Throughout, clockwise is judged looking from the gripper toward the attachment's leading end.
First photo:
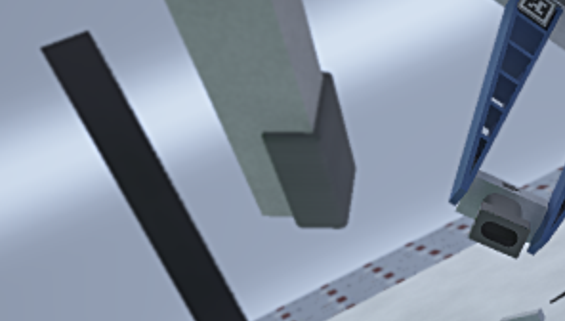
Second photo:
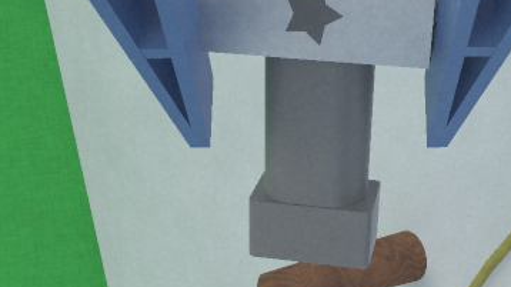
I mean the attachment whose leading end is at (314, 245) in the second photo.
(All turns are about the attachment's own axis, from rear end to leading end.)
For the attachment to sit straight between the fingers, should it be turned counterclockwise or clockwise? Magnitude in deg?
10° counterclockwise
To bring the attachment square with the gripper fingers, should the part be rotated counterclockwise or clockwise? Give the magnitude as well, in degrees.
10° counterclockwise
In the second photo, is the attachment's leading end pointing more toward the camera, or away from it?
away
